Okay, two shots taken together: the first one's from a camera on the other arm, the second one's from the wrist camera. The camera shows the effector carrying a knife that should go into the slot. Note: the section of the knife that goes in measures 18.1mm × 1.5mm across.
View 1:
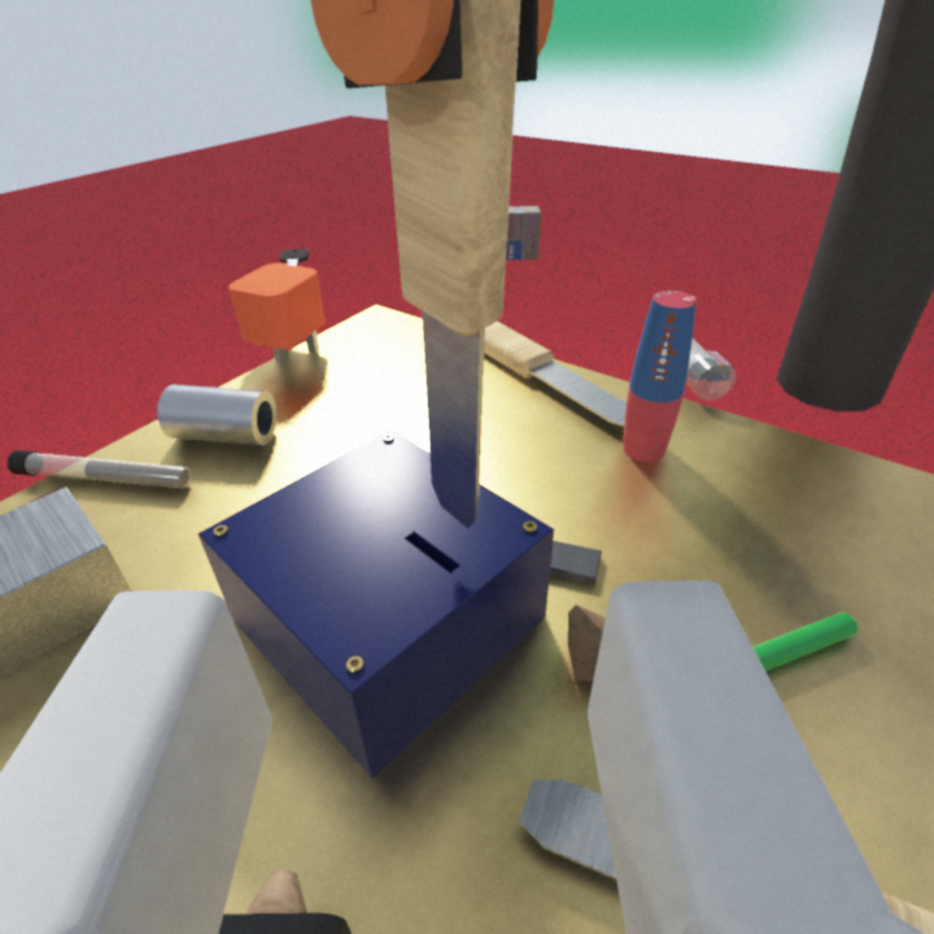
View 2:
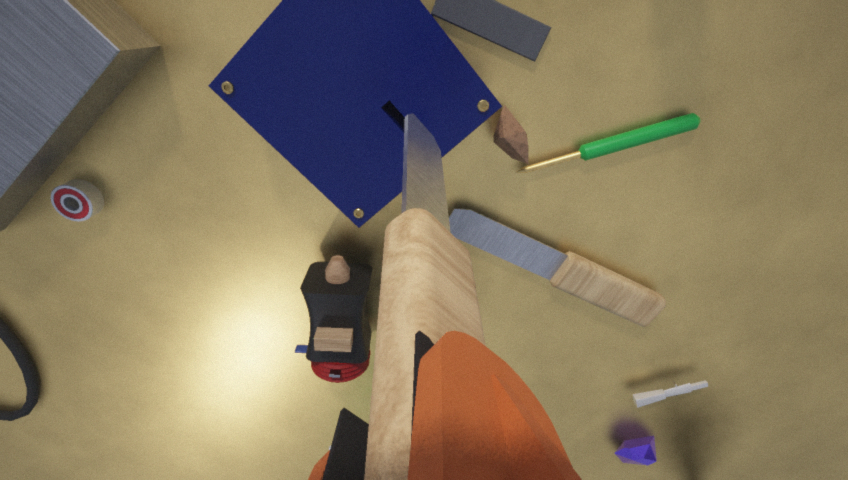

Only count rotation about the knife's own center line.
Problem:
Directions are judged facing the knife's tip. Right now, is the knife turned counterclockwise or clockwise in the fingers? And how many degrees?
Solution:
7° counterclockwise
